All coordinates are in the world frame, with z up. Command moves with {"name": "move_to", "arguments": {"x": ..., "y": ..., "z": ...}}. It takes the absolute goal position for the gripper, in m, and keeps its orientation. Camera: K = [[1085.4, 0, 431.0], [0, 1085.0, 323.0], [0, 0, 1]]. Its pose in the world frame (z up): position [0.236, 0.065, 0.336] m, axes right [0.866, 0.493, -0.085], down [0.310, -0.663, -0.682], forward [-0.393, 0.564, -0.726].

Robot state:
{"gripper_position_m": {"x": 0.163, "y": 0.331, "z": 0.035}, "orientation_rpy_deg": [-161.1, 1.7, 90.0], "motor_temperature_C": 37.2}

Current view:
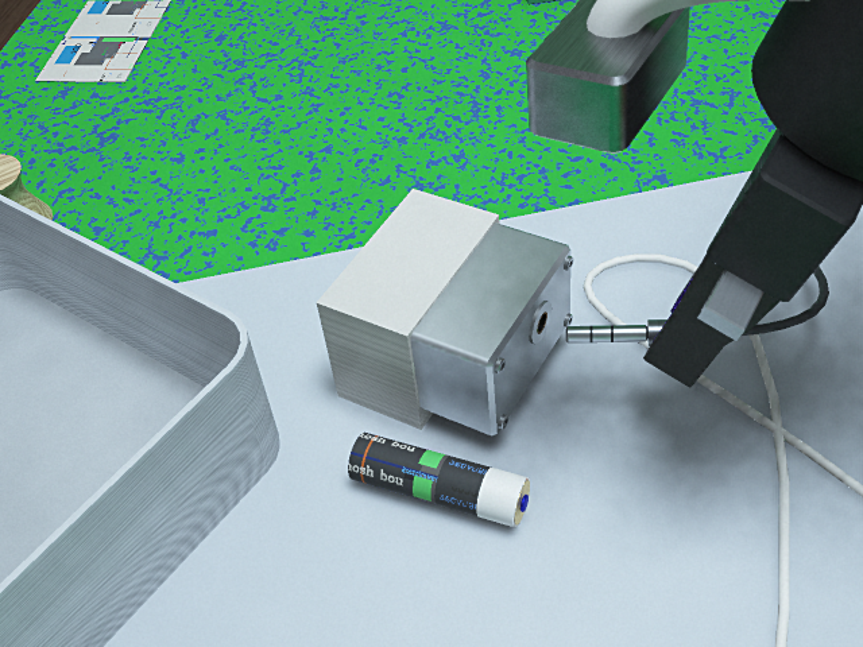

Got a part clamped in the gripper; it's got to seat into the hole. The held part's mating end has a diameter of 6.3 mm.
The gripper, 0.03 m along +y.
{"name": "move_to", "arguments": {"x": 0.163, "y": 0.361, "z": 0.035}}

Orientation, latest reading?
[-161.1, 1.7, 90.0]
